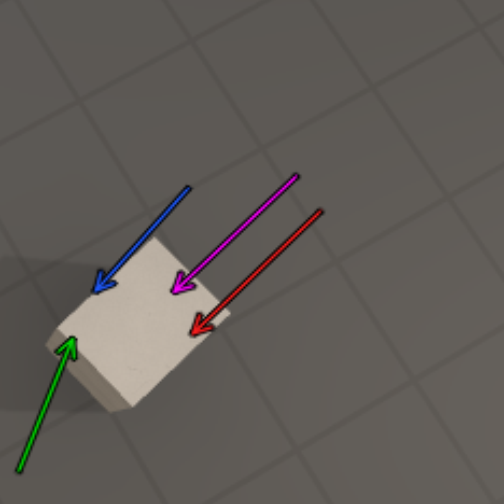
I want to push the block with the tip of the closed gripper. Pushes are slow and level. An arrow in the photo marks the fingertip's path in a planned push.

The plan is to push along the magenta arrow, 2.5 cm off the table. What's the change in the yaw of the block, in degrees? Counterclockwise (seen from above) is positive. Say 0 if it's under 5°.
0
